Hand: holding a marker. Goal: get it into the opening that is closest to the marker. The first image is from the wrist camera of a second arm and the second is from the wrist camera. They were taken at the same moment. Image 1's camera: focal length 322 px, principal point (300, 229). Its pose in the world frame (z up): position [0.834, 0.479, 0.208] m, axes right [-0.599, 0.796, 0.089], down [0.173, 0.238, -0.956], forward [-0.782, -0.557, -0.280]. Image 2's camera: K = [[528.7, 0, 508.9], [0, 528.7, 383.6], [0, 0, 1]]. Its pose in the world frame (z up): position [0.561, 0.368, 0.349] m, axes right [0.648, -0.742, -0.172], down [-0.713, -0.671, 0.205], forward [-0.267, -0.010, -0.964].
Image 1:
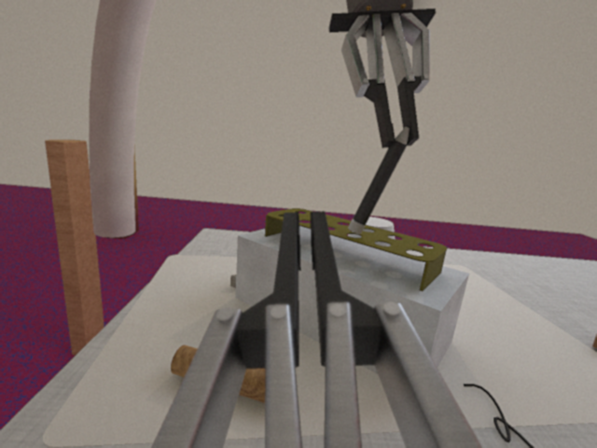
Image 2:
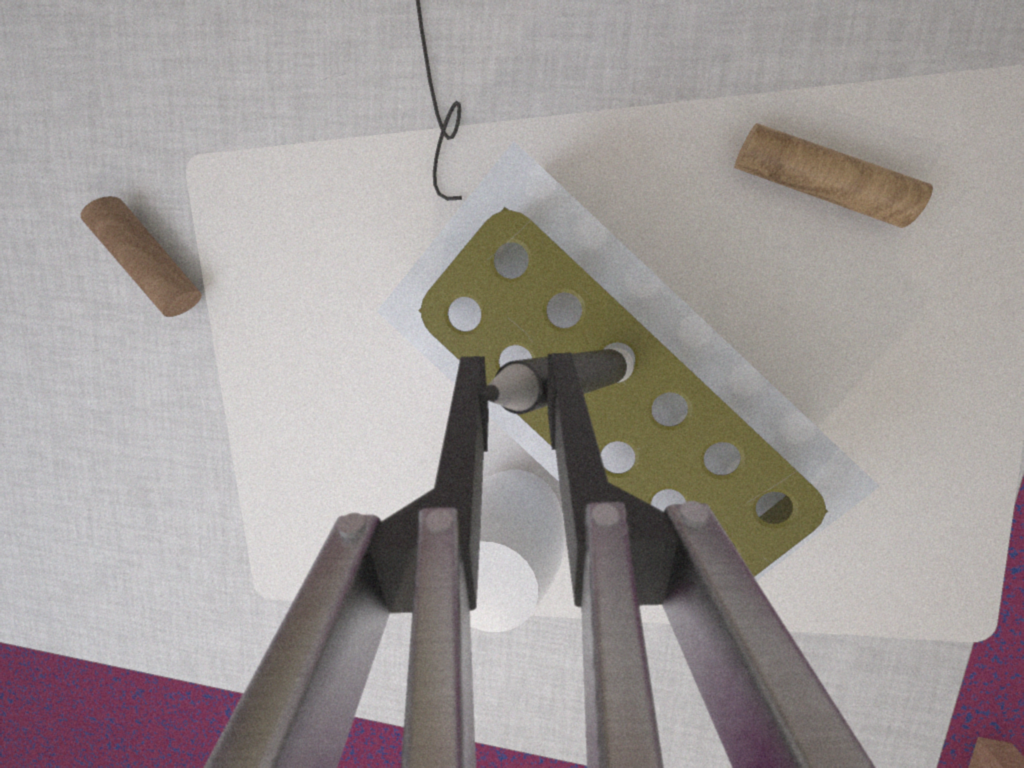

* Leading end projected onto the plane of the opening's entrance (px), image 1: (353, 234)
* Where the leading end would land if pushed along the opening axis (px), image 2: (617, 363)
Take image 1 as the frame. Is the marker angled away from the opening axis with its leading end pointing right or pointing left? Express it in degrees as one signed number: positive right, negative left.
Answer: -18
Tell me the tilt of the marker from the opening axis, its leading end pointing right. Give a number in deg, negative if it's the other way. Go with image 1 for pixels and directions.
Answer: -18
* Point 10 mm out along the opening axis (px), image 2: (617, 364)
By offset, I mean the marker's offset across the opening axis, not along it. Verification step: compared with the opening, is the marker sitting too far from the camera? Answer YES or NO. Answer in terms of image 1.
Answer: YES
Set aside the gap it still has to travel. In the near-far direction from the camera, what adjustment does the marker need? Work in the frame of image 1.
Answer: Move it nearer the camera.
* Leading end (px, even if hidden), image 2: (617, 365)
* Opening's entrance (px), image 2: (617, 360)
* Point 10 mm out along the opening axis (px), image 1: (355, 225)
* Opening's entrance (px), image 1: (354, 234)
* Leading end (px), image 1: (354, 231)
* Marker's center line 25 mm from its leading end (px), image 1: (365, 210)
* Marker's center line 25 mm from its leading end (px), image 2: (599, 368)
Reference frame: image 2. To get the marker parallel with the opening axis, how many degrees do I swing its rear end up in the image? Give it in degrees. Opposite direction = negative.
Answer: -5
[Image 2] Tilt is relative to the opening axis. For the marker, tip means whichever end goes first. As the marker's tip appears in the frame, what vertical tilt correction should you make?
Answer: Tip tilted up
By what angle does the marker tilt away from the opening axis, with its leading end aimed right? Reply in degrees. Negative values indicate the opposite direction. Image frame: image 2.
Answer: 17
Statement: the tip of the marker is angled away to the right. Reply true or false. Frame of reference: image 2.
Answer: true
